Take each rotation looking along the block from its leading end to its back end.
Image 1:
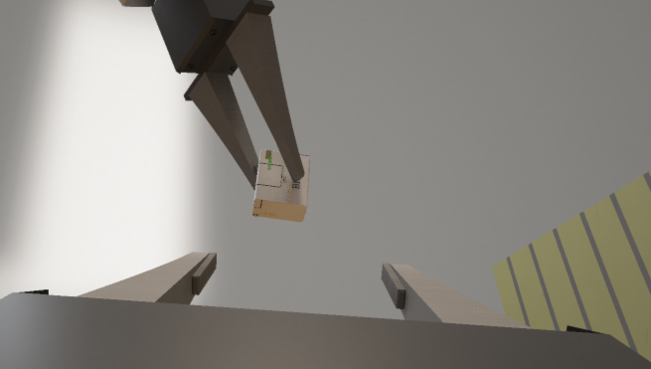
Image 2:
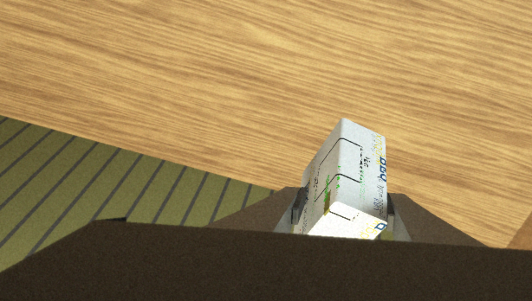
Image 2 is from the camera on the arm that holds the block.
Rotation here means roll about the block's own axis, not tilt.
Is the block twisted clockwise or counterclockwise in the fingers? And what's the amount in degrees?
counterclockwise, 27°
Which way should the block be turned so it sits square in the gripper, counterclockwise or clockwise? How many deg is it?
clockwise, 27°
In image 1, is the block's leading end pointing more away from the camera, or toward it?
toward
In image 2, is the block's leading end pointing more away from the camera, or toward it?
away
